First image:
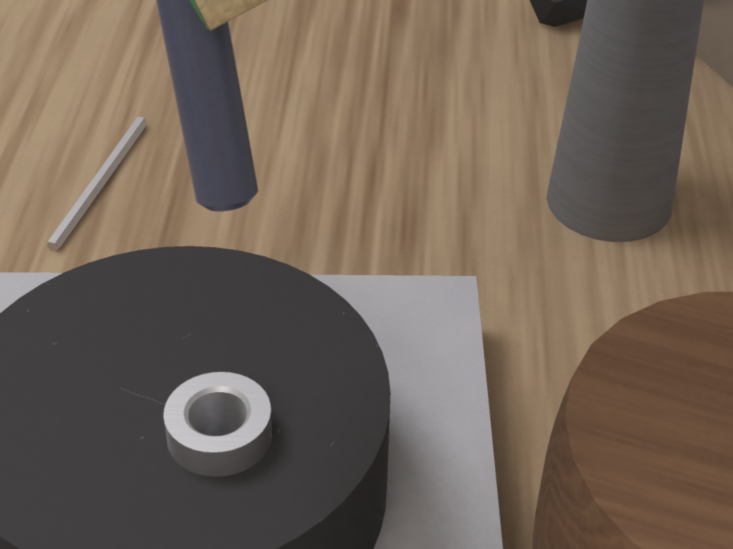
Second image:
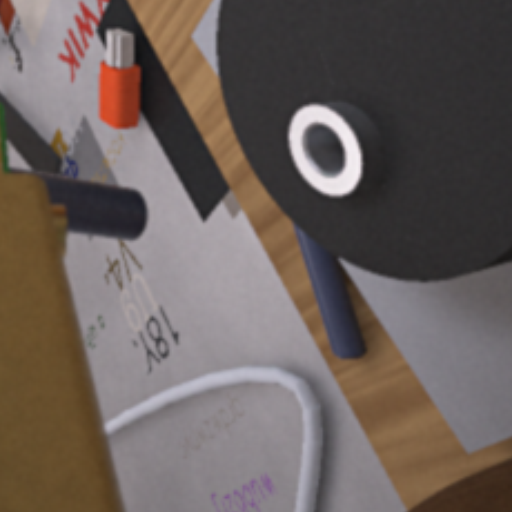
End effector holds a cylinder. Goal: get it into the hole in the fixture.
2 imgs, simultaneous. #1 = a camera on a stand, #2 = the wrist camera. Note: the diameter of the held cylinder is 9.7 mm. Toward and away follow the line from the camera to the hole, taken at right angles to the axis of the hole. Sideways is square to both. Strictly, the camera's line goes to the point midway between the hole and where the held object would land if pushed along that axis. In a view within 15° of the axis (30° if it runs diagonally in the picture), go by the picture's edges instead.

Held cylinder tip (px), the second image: [135, 215]

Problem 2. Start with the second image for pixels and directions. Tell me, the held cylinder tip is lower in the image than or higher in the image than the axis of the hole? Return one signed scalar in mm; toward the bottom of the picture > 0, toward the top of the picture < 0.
5.2

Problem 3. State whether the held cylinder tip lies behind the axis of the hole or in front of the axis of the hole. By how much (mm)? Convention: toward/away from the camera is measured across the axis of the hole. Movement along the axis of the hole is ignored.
0.6 mm in front
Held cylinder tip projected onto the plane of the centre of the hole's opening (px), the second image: [334, 173]
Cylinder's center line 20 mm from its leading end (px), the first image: [204, 77]
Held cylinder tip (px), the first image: [228, 203]
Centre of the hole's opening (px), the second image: [323, 149]
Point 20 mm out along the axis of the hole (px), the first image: [209, 332]
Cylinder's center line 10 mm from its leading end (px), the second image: [95, 208]
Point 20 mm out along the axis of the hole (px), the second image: [249, 164]
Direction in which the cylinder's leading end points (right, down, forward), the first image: [0.13, 0.91, 0.40]
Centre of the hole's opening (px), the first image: [217, 410]
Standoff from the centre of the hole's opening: 49.8 mm
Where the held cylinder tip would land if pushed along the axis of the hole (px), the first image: [244, 417]

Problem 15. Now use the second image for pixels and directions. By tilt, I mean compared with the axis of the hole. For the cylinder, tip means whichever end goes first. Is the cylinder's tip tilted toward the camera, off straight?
No.

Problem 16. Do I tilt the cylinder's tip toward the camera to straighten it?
Yes.
